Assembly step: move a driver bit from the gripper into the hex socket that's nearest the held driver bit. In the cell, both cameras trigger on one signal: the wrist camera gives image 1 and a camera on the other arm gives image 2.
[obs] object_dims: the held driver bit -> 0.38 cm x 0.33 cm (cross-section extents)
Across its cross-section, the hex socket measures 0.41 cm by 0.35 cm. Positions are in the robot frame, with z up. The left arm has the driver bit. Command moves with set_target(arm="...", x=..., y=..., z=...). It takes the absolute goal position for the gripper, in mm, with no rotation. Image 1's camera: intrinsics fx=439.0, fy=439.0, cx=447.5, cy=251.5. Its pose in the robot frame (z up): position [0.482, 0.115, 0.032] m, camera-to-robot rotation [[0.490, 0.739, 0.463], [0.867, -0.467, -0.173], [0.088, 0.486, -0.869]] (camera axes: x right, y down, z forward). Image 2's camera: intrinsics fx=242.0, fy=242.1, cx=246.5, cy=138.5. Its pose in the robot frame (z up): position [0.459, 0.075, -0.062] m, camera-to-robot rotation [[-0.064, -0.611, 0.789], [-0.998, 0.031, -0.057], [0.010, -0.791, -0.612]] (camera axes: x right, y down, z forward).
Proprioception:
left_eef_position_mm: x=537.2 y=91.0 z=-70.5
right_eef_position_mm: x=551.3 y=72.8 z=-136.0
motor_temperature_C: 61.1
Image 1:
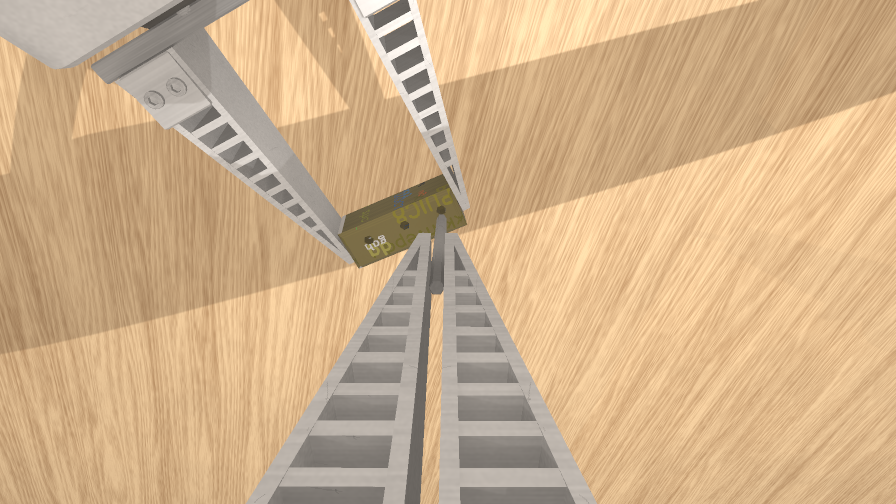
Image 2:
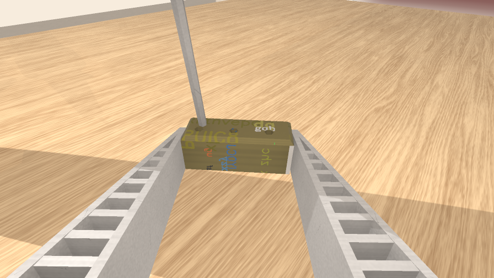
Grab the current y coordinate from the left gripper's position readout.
91.0 mm
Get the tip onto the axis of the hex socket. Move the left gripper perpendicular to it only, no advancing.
set_target(arm="left", x=534.2, y=92.6, z=-70.4)
